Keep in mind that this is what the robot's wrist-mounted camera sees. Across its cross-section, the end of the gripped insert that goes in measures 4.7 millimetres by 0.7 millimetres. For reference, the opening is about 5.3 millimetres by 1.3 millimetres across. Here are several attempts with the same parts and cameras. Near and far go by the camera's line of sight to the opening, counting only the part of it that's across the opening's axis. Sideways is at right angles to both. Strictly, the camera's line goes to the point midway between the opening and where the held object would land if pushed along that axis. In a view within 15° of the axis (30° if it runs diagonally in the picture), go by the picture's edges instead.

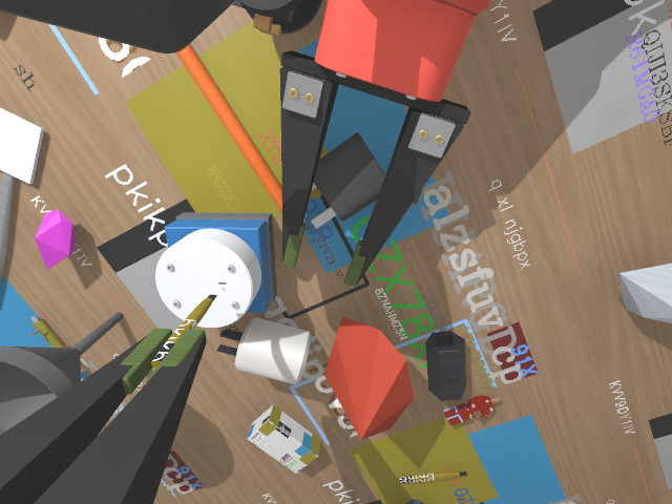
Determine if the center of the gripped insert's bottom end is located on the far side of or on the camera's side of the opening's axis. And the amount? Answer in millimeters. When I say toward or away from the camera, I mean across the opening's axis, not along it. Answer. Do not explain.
0.0 mm
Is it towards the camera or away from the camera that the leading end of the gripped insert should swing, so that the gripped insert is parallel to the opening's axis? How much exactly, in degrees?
0.0°
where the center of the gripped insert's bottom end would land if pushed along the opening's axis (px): (222, 283)
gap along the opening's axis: 14.8 mm

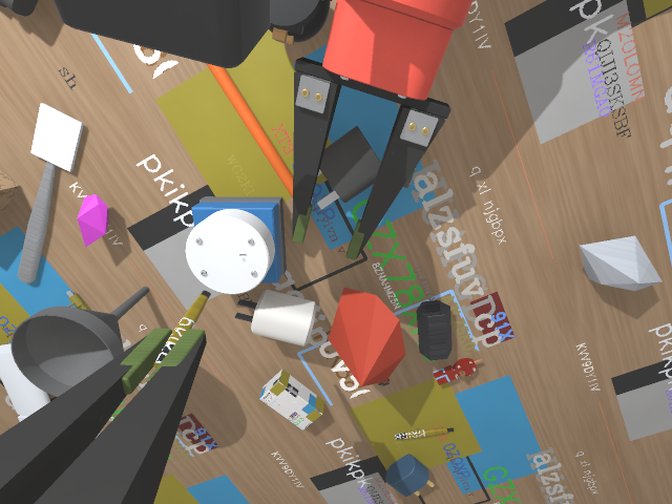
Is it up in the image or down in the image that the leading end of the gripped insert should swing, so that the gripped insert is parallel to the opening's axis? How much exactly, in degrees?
down, 2.3°
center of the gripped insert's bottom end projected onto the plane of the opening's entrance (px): (237, 254)
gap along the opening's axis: 54.8 mm

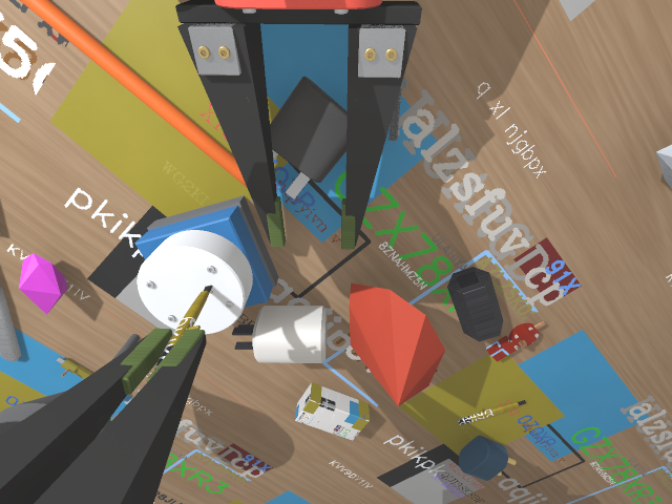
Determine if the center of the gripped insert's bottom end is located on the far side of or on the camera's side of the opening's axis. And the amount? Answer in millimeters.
0.0 mm
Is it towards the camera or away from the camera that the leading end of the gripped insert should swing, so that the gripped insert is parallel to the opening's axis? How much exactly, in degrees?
0.0°
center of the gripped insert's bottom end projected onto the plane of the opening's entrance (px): (208, 286)
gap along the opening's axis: 0.2 mm

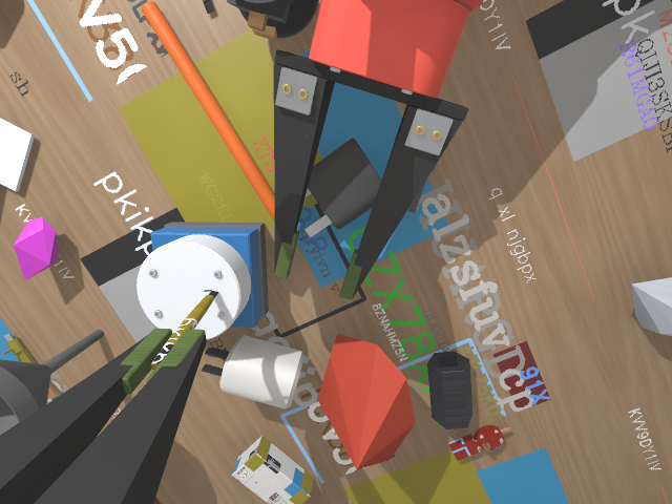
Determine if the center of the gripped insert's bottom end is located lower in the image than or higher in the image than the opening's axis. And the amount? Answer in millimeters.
0.0 mm
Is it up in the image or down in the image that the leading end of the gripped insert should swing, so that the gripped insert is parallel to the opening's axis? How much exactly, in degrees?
down, 9.6°
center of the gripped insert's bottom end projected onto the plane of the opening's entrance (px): (215, 291)
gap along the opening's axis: 0.7 mm

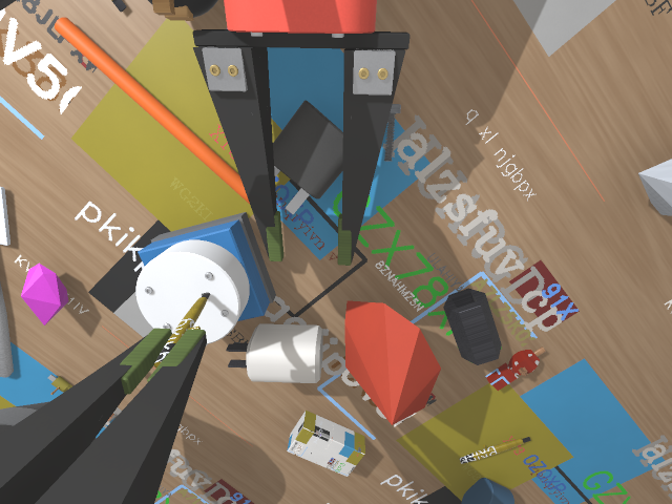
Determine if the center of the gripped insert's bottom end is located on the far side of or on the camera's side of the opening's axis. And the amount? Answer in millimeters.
camera's side, 1.1 mm
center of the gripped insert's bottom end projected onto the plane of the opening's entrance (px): (207, 293)
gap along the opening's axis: 1.3 mm

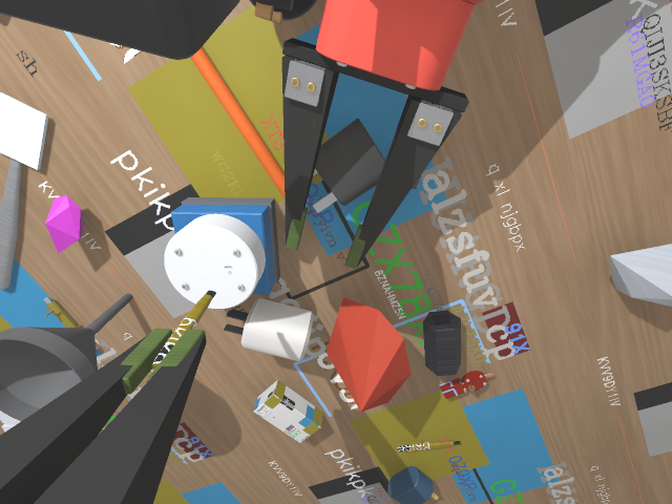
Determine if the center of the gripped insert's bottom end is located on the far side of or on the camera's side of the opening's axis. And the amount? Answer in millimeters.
far side, 1.2 mm
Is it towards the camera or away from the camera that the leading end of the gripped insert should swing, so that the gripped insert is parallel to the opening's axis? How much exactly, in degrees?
0.0°
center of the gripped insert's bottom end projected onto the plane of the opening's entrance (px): (228, 269)
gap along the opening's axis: 26.7 mm
